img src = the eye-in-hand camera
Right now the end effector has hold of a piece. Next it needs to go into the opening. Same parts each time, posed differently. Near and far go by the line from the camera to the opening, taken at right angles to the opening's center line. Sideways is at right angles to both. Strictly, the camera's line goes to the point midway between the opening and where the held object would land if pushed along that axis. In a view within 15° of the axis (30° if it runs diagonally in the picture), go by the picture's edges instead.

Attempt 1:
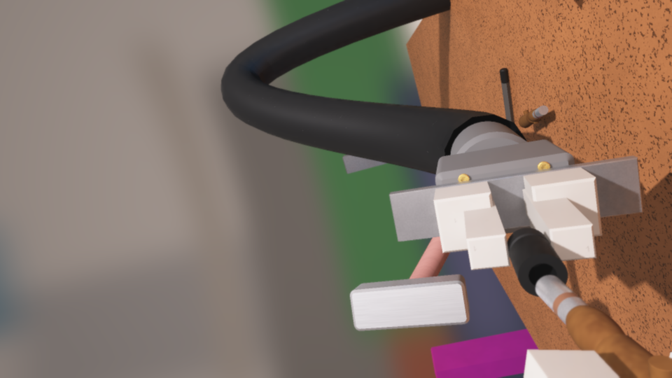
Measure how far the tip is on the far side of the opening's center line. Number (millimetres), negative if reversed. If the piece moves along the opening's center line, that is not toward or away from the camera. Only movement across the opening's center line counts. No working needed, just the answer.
+0.1

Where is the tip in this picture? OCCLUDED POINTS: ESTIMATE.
[548, 286]

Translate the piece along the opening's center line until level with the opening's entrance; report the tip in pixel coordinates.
[542, 276]

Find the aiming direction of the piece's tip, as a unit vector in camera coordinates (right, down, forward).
[0.00, -0.24, 0.97]

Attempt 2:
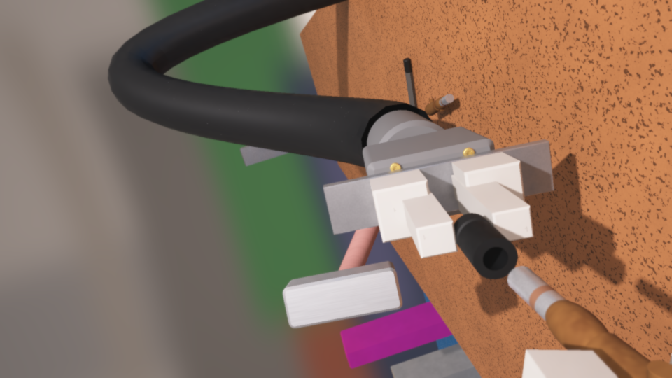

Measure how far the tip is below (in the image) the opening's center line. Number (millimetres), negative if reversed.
-0.3

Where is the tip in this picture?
[519, 277]

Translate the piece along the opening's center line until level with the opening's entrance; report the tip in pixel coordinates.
[501, 257]

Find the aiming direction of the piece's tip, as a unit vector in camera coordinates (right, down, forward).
[-0.17, -0.31, 0.93]

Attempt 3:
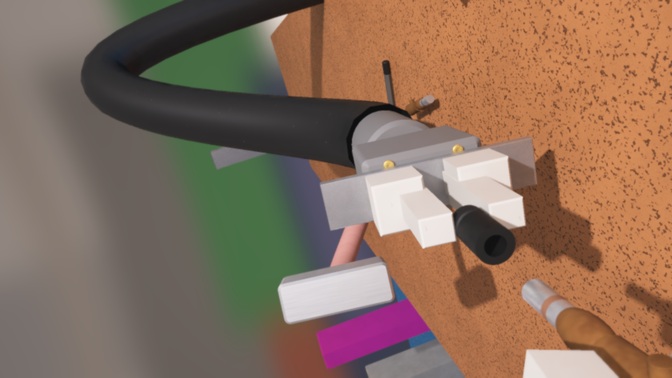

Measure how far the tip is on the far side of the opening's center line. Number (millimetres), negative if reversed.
+3.3

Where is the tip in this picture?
[533, 290]

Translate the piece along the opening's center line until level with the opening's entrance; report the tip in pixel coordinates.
[497, 257]

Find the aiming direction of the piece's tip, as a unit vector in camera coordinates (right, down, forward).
[-0.08, -0.21, 0.98]

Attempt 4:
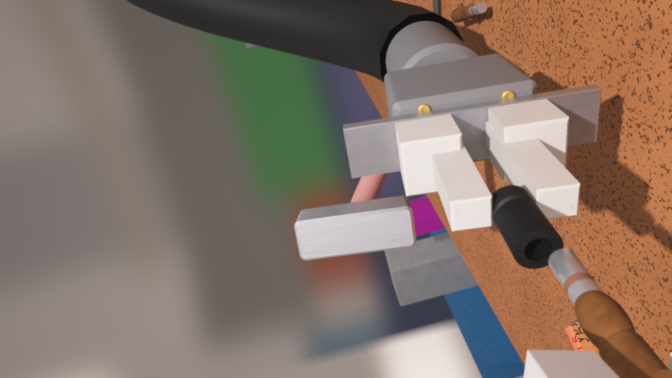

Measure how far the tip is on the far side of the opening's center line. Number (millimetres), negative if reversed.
+3.0

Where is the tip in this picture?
[561, 258]

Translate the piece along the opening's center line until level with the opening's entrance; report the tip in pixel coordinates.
[555, 250]

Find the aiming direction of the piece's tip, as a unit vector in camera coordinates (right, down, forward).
[0.05, -0.45, 0.89]

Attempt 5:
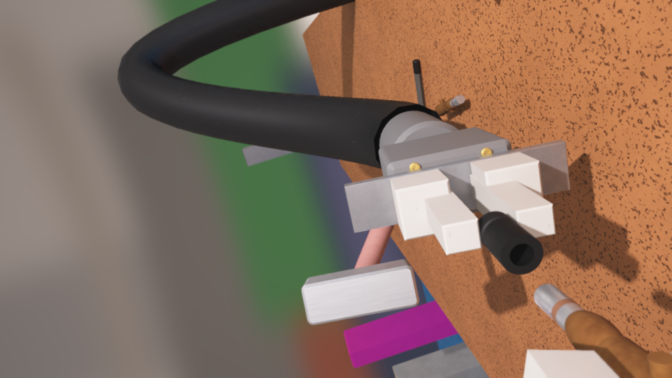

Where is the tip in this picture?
[546, 295]

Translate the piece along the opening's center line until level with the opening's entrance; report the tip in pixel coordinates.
[520, 268]

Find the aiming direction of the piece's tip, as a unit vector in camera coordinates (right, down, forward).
[-0.01, -0.17, 0.99]

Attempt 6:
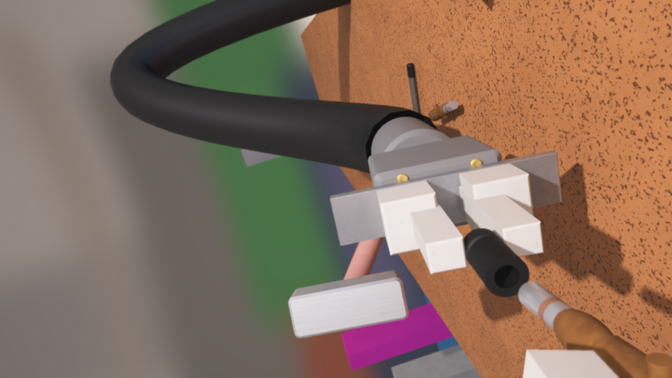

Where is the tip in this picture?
[530, 293]

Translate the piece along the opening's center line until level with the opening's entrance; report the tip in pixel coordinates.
[514, 275]

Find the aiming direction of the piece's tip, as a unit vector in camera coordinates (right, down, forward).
[-0.10, -0.19, 0.98]
